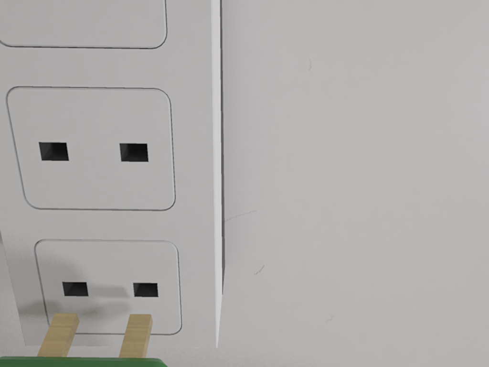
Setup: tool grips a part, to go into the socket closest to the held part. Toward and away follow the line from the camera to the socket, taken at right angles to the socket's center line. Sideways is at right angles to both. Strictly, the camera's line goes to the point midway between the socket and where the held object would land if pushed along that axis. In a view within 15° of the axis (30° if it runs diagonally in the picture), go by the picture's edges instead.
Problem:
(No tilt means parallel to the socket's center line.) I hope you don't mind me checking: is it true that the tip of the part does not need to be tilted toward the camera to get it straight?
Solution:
Yes
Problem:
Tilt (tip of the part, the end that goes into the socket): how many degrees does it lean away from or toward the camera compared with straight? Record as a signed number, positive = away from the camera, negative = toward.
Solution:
-16°
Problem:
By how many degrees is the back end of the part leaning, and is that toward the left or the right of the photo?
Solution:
8°, toward the right.
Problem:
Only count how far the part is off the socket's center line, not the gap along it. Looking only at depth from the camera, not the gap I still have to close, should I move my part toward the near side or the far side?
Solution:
Toward the near side.
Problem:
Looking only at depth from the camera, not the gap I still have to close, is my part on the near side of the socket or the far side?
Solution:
It's on the far side.
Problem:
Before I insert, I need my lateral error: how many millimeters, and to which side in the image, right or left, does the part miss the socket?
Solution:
2 mm, right
